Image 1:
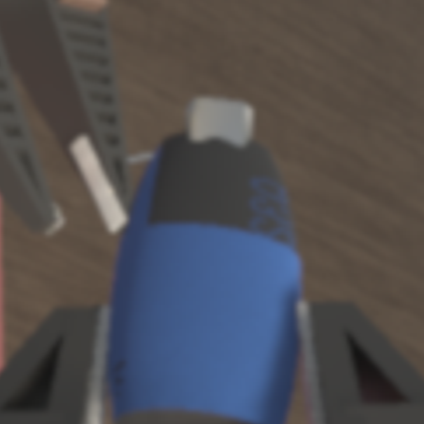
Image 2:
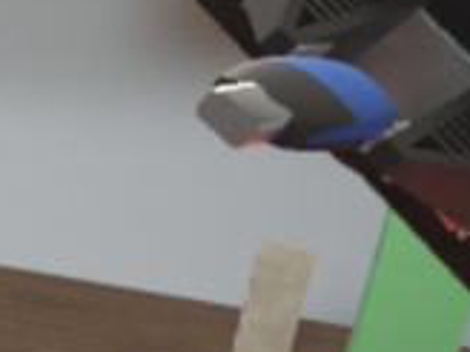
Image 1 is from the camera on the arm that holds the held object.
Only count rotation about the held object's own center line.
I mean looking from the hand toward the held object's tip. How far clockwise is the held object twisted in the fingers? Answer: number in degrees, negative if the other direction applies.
7
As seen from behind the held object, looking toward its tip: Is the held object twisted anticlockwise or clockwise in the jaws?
clockwise
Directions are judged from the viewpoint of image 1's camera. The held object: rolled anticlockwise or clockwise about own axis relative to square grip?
clockwise
